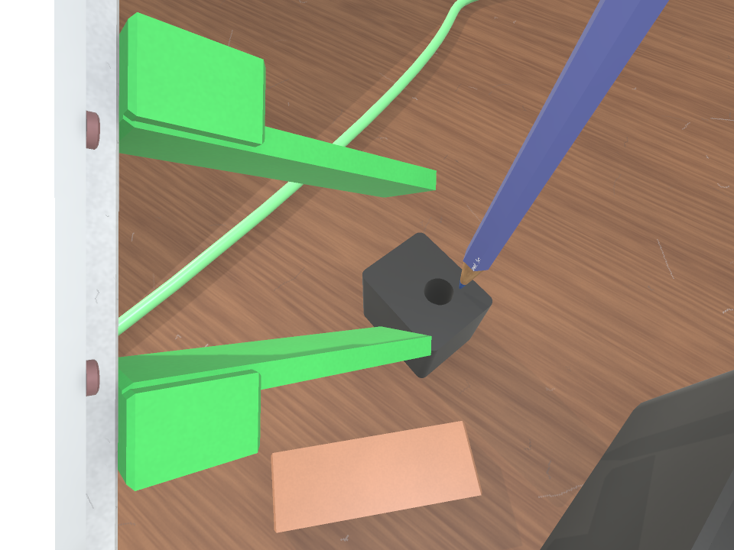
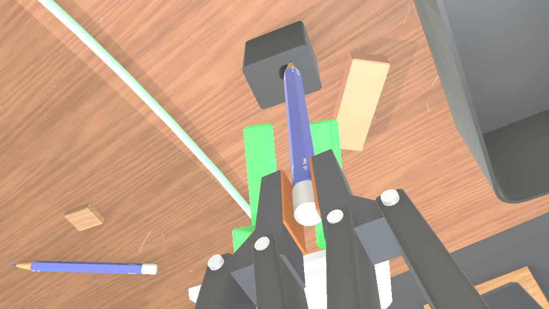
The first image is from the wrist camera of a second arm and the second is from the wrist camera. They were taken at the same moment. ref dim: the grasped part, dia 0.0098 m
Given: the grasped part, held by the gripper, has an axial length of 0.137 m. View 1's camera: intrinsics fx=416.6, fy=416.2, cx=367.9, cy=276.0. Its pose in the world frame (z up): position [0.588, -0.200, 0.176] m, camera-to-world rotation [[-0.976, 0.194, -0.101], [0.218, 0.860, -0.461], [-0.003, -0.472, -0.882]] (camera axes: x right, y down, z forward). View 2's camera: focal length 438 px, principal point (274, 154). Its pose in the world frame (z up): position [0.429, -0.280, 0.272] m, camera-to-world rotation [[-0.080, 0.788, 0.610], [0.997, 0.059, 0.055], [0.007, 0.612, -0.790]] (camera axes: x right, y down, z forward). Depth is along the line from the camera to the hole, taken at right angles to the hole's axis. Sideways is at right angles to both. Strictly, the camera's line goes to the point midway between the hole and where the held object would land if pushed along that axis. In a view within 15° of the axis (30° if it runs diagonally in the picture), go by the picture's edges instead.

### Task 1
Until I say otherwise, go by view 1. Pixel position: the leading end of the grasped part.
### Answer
(460, 287)
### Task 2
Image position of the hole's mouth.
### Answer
(438, 291)
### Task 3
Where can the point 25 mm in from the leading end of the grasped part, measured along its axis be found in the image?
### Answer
(482, 250)
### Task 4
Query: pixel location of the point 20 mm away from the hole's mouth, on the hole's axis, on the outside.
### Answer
(447, 264)
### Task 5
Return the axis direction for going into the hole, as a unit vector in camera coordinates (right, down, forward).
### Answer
[0.00, 0.47, 0.88]
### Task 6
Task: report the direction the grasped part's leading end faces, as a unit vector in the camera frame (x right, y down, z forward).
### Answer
[-0.09, 0.49, 0.87]
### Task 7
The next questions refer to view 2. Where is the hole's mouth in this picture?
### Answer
(287, 72)
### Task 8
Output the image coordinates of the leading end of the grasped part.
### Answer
(290, 61)
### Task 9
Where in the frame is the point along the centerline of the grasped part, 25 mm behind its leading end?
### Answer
(292, 78)
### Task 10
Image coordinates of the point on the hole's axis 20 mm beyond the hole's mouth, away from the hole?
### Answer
(288, 89)
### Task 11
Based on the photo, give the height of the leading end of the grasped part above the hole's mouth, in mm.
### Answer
1
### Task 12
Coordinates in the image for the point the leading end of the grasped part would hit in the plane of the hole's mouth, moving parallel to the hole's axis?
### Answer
(290, 60)
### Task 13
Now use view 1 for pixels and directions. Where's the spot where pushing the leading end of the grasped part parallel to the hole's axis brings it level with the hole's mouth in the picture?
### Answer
(459, 289)
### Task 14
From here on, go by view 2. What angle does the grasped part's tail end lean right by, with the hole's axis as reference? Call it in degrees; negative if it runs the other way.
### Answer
1
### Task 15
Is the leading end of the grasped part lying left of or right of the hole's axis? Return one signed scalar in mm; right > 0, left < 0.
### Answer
2
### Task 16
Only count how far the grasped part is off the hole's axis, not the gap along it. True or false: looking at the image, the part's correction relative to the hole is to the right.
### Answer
False
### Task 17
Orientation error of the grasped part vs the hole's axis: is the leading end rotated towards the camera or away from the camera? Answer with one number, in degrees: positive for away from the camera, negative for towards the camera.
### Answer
5
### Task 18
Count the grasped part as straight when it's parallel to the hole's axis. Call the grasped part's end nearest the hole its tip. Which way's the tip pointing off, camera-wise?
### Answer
Away from the camera.
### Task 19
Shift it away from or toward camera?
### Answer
Away
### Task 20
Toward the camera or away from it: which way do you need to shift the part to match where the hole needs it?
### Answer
Away
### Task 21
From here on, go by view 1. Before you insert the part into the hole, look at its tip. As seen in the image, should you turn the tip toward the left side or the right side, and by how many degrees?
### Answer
The right side, 4 degrees
